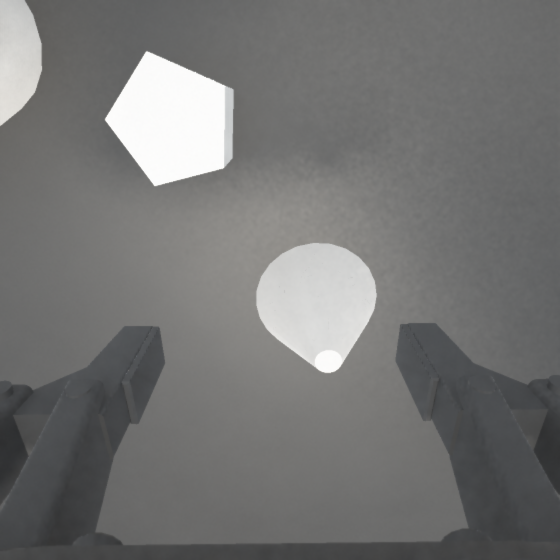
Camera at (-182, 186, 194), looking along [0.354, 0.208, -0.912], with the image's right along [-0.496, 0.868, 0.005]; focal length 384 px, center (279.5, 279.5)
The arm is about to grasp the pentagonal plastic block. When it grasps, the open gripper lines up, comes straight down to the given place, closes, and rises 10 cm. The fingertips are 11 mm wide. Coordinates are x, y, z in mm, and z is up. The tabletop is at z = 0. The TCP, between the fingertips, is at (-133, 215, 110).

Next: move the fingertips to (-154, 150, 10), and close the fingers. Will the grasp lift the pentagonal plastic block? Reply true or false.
true
